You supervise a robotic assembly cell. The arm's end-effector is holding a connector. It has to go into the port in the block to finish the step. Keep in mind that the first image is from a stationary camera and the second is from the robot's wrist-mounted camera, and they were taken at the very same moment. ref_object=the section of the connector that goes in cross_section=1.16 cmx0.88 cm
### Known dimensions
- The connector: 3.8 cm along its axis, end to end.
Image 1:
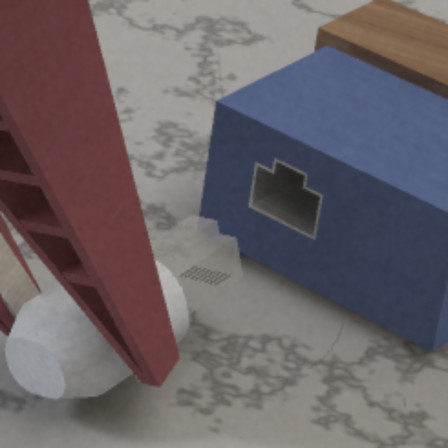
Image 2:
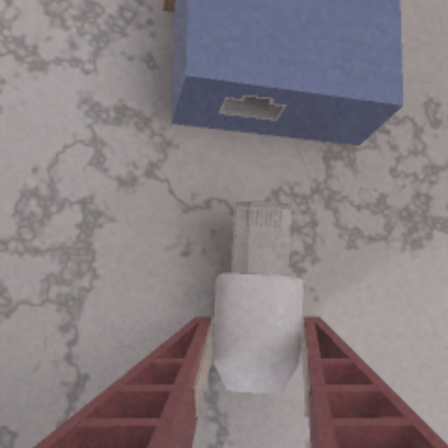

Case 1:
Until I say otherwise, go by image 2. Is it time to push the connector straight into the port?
No. Swing the connector's back end 3° to the right and 7° nearer to the camera, pivoting on its tip. Twist it 16° clockwise, as seen from its back end. Shift the connector 2.6 mm to the left. Then guide it straight in.
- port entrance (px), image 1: (285, 200)
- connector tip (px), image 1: (211, 249)
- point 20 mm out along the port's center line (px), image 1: (203, 245)
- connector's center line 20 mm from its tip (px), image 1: (121, 309)
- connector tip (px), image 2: (263, 205)
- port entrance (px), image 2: (252, 109)
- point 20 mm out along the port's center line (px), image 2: (251, 199)
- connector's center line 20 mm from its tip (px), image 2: (259, 300)
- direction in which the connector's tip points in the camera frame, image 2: [0.05, -1.00, 0.04]
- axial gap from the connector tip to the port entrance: 21.3 mm
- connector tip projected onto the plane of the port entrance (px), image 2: (264, 108)
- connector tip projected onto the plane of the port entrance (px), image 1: (298, 201)
